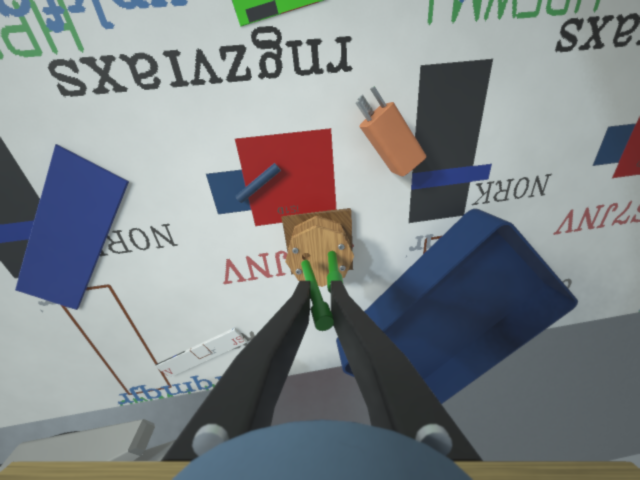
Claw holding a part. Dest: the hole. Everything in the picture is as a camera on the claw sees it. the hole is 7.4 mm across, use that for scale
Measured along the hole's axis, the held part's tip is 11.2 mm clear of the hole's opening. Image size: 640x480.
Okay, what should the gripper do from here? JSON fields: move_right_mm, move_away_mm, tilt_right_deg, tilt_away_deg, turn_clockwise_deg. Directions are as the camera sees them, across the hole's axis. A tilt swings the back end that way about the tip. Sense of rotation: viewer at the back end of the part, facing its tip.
{"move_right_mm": 0.0, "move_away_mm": 0.0, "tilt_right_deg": -11, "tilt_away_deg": 4, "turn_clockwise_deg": 0}
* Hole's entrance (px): (306, 256)
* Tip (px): (305, 263)
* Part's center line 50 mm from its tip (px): (318, 305)
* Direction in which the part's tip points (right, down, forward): [-0.21, -0.39, 0.90]
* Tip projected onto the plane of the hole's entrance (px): (306, 256)
